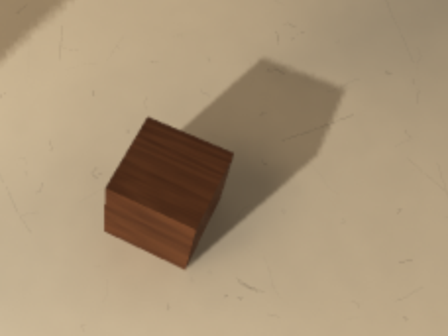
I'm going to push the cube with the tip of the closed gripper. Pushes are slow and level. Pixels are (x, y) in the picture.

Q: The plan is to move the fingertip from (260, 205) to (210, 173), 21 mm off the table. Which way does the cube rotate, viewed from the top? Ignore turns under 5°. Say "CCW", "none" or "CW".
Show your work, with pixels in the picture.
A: In the picture, it goes mostly left.
The center of mass is at (166, 193).
The push's line passes above the center of mass.
Pushing left, above the center of mass, turns it counterclockwise.
Answer: CCW
